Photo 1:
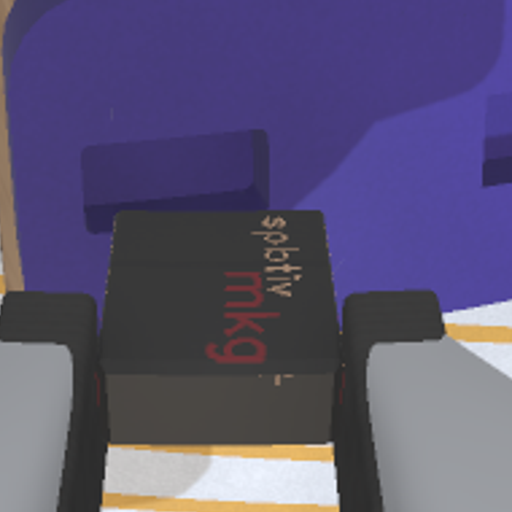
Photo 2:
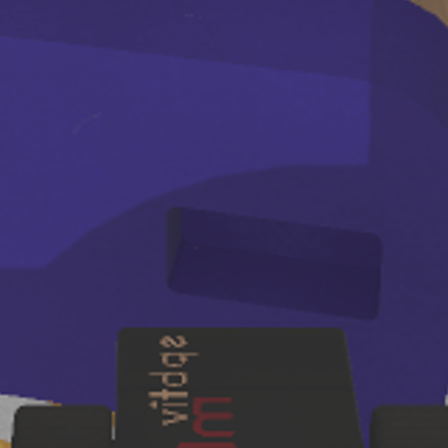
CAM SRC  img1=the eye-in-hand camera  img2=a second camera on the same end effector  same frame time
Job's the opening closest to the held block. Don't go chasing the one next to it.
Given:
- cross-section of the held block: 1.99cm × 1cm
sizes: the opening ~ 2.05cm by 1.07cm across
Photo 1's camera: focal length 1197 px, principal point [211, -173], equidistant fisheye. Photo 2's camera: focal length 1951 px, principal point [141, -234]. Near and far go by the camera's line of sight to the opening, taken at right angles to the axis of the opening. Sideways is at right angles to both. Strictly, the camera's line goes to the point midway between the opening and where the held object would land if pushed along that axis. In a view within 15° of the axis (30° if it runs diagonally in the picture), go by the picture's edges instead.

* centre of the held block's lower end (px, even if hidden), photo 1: [219, 247]
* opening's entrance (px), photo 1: [177, 182]
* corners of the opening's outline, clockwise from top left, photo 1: [80, 146], [268, 127], [269, 214], [85, 234]
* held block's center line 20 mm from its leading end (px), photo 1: [220, 385]
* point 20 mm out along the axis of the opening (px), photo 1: [217, 268]
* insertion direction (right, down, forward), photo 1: [-0.22, -0.13, 0.97]
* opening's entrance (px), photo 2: [272, 263]
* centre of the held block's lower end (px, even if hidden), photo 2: [230, 370]
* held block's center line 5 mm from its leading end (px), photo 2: [232, 406]
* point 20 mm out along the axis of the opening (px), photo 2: [234, 419]
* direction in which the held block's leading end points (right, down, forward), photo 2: [0.00, -0.32, 0.95]
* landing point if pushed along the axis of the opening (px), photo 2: [258, 257]
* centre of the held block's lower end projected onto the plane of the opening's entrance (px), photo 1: [189, 185]

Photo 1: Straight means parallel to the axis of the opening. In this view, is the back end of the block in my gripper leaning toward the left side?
Yes

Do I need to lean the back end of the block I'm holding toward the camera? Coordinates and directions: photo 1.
Yes.

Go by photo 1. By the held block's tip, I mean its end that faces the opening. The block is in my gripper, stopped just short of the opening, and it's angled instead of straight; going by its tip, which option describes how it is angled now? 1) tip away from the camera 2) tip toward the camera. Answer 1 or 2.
2

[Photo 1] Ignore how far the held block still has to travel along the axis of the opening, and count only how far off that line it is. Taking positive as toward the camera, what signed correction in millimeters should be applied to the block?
+1.0 mm

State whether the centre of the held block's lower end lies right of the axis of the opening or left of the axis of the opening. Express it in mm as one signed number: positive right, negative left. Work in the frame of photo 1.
1.0

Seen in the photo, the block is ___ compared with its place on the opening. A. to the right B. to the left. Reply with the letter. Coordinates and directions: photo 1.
A

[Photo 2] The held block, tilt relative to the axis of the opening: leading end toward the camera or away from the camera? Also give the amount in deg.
away, 11°

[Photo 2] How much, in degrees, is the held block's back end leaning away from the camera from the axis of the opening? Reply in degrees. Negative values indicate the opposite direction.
-11
